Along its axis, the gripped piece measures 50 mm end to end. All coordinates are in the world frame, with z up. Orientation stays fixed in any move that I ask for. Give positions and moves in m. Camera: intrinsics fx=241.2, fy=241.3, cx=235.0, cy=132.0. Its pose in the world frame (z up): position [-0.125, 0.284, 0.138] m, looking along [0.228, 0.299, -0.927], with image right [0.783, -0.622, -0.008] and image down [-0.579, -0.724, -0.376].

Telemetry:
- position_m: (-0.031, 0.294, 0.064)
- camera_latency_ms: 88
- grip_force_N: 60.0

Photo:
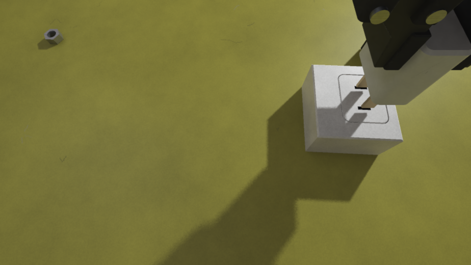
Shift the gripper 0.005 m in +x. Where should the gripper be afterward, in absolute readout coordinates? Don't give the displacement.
(-0.026, 0.294, 0.064)
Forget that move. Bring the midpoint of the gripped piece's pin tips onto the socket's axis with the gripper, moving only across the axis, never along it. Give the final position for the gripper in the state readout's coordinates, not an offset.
(-0.031, 0.294, 0.064)
